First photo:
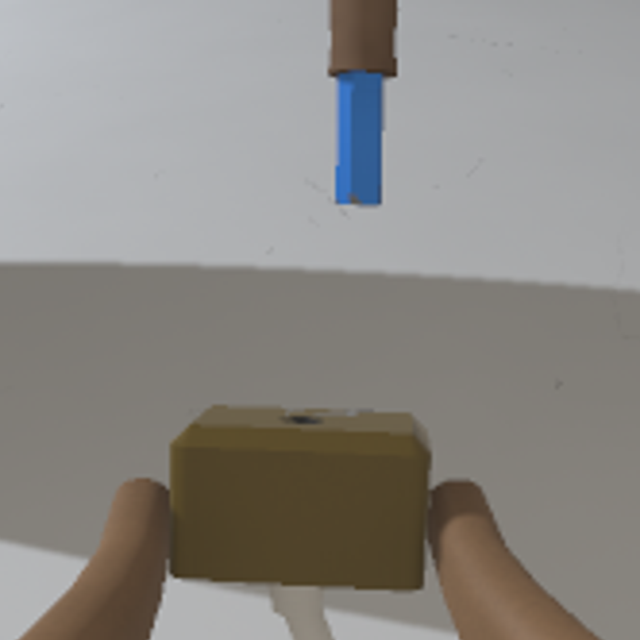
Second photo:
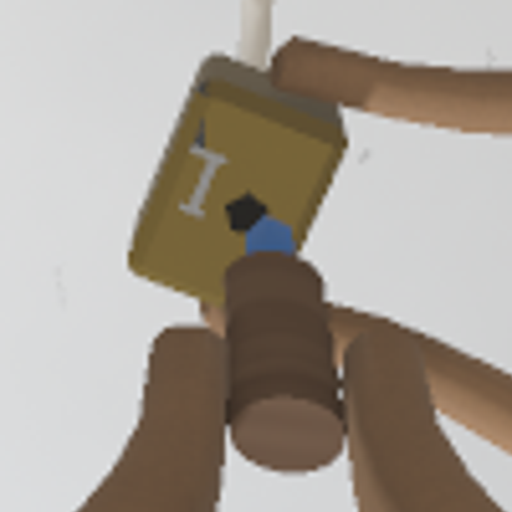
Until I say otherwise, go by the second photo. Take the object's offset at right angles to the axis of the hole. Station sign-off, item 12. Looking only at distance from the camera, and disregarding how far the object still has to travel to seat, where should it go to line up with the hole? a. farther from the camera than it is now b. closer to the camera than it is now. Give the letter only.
a
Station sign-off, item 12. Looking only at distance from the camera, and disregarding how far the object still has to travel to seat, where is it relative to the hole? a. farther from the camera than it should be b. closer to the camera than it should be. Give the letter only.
b
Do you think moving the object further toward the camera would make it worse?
Yes
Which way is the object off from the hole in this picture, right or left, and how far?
Right, 2.8 mm
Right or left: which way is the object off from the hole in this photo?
It's off to the right.
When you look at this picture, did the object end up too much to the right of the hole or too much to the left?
right
